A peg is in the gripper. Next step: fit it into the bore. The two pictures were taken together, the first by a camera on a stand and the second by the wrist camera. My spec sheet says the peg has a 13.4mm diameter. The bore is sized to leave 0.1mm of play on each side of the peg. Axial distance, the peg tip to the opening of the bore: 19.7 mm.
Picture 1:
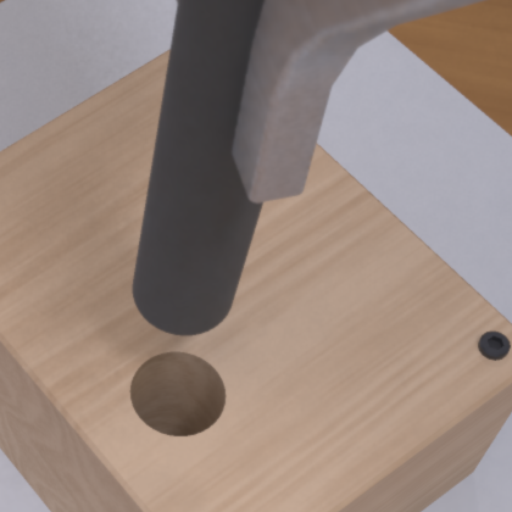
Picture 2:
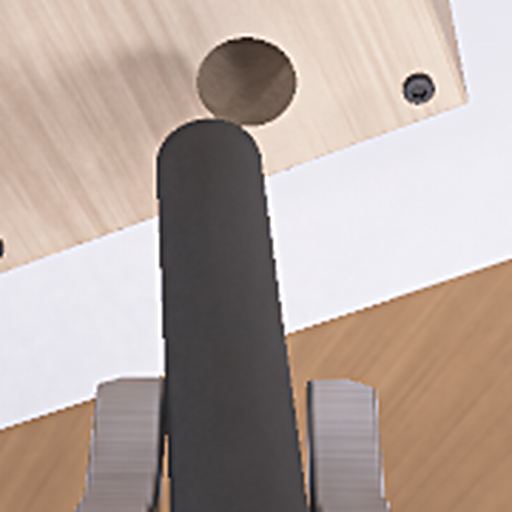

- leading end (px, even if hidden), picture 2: [208, 158]
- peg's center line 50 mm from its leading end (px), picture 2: [230, 415]
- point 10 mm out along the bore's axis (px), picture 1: [183, 360]
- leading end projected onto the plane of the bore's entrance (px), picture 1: [170, 364]

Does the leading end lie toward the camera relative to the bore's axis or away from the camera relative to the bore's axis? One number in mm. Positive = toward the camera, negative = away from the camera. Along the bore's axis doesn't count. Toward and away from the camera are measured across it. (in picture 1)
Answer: -4.4
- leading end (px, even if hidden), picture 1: [181, 295]

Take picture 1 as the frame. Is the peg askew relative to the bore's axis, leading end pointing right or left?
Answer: left
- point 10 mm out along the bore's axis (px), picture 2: [246, 121]

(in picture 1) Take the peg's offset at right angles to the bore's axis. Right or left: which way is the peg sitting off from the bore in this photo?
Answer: left

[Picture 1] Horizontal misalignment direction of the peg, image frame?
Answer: left
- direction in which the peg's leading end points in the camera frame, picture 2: [-0.06, -0.67, 0.74]
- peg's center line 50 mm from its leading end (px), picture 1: [233, 73]

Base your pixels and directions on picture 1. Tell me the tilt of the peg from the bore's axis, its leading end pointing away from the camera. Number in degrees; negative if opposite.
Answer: 3.7

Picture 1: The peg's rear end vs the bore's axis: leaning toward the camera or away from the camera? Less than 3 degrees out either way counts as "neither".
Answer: toward
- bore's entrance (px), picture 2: [246, 83]
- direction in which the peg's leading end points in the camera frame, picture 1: [0.04, 0.45, 0.89]
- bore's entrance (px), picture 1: [177, 393]
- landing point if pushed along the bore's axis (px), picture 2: [211, 81]
